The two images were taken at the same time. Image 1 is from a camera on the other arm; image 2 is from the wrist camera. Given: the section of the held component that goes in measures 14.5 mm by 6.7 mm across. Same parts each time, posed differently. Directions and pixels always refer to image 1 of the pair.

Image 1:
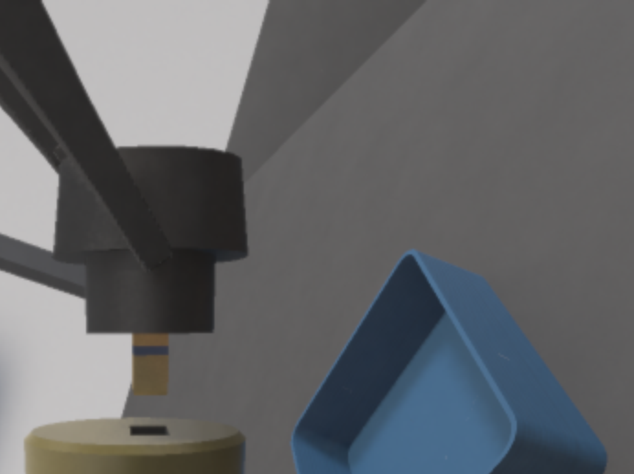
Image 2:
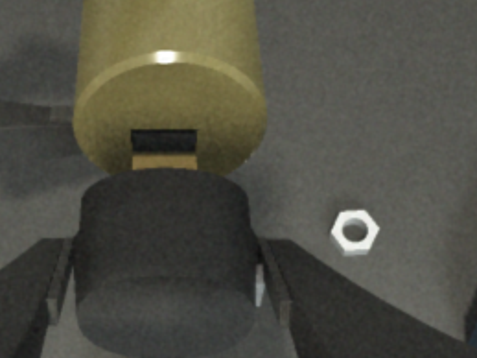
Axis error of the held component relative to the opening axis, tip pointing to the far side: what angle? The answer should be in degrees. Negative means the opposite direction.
0.0

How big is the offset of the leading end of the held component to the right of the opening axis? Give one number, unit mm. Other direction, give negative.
0.0

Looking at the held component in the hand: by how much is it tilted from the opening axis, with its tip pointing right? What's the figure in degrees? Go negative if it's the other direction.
0.0

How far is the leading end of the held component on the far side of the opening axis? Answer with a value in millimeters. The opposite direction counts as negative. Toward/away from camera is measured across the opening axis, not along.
0.0

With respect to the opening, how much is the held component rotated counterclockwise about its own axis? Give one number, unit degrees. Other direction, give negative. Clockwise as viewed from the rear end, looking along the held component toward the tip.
0.0
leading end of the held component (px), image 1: (149,392)
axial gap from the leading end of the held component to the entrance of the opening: 7.7 mm

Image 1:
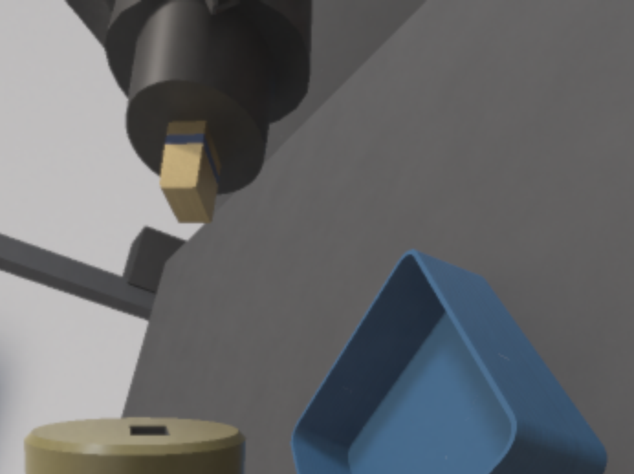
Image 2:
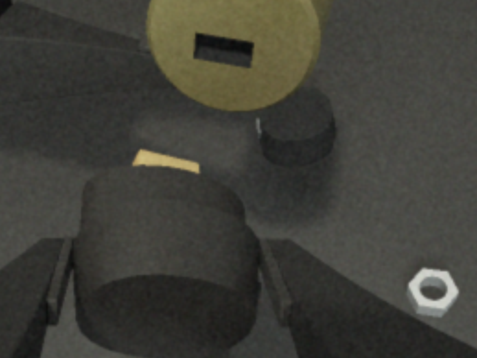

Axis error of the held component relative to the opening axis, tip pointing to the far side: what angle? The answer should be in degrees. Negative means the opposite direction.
-17.3

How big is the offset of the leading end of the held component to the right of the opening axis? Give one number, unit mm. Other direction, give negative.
+6.8

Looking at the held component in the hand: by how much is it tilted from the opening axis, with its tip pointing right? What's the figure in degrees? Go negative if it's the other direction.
-8.0

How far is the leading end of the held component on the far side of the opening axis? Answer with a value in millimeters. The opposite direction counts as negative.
-3.3

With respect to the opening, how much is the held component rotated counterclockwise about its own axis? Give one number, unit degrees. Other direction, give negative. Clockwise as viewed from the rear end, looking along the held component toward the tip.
-19.3
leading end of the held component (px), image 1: (186,206)
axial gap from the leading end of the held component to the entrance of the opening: 41.8 mm

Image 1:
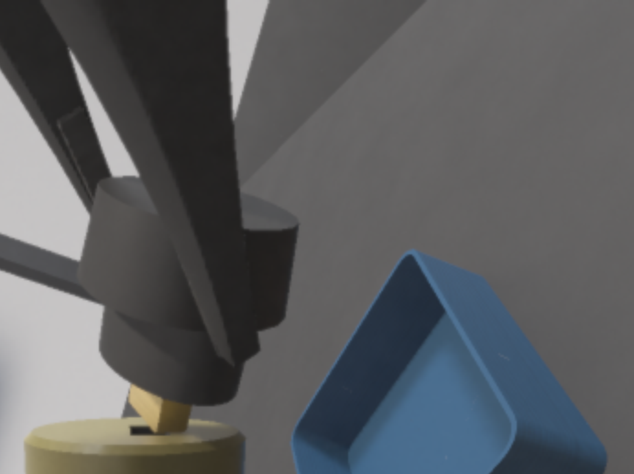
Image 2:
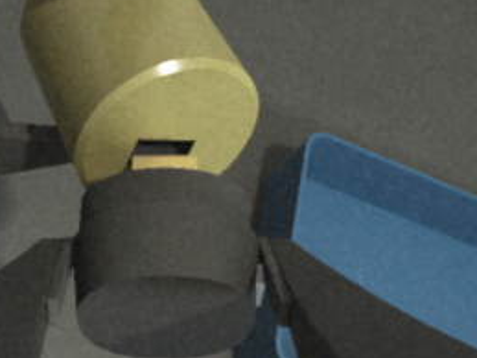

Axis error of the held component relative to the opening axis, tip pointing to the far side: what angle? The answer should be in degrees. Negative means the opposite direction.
+18.9

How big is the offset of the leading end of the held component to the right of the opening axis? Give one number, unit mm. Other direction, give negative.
+1.5

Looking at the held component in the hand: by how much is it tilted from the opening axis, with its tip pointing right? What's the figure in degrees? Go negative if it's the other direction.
-9.4

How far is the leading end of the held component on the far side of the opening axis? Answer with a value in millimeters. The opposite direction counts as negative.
+0.4

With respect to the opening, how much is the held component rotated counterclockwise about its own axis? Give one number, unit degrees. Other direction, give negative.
+22.8
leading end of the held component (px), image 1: (156,417)
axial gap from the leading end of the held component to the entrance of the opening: 2.7 mm

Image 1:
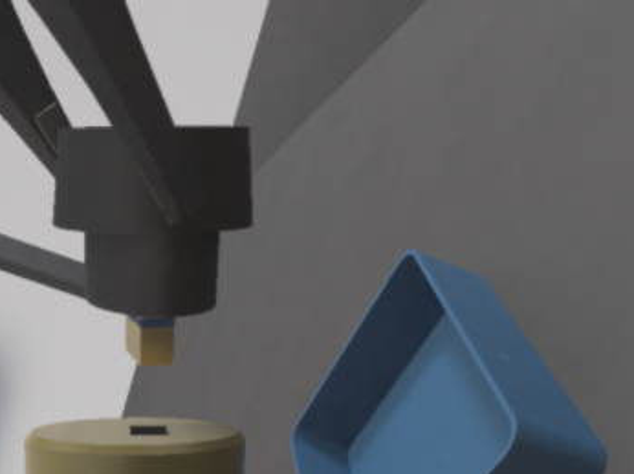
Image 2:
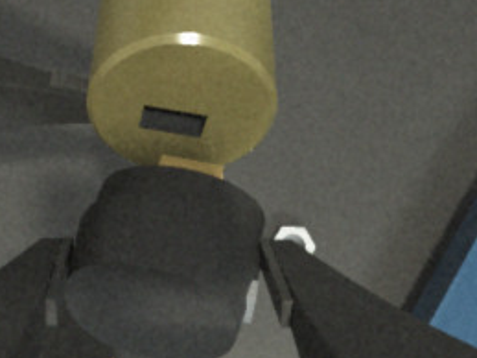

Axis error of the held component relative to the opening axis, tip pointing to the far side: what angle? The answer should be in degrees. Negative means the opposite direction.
+11.4

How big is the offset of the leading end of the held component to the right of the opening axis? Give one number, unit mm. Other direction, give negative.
-0.2

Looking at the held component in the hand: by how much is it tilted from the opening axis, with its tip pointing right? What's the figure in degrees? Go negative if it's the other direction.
-0.6

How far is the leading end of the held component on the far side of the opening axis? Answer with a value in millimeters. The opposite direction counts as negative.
+5.1

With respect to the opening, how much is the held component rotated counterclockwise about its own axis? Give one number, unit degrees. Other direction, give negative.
+11.1
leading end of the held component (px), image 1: (148,357)
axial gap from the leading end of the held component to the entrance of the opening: 14.3 mm

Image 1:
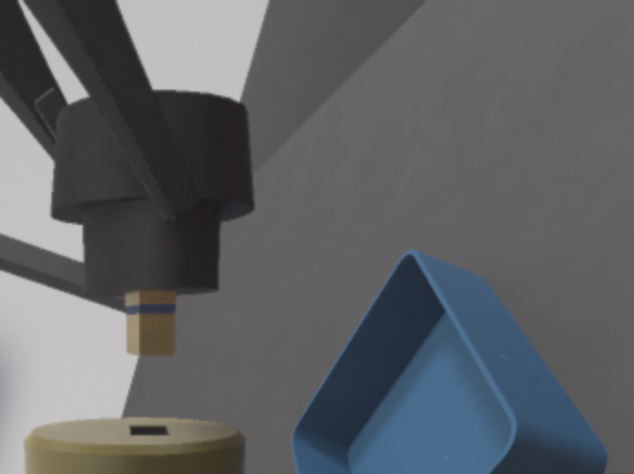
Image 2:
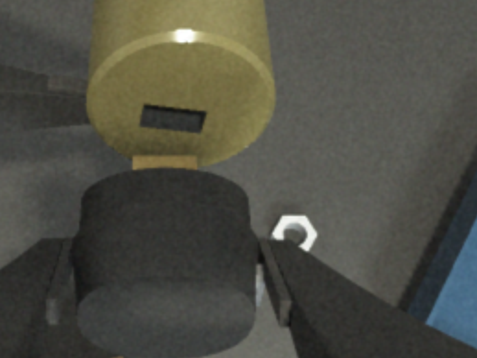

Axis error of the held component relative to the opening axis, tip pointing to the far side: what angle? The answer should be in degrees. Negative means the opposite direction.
0.0

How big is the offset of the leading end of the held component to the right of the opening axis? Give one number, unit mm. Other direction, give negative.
0.0

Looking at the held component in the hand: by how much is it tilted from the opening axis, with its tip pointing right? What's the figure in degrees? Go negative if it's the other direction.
0.0

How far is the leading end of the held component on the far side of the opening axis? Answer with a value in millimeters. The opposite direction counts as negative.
-2.2

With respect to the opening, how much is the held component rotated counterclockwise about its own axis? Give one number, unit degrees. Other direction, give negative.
+9.4
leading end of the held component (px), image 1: (149,354)
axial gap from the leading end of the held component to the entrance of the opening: 15.2 mm

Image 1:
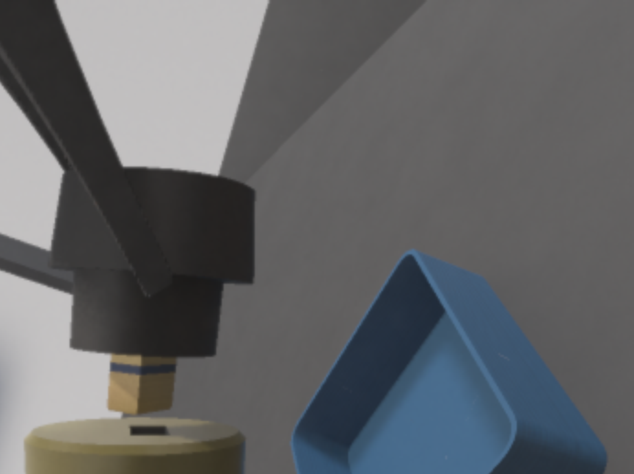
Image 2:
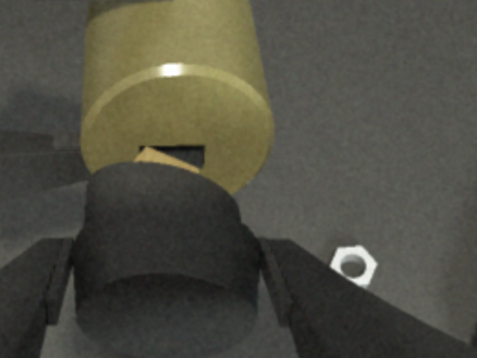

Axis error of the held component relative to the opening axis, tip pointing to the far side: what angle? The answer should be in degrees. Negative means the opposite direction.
+1.7

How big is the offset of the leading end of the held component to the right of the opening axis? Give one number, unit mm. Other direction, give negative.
-1.8

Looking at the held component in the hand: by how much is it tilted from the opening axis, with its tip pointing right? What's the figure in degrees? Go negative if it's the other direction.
-4.8

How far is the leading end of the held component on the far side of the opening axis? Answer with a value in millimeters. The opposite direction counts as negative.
-1.9

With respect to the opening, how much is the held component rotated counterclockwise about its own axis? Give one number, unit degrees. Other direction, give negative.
-31.6
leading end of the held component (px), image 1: (140,409)
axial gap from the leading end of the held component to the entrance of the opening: 4.4 mm
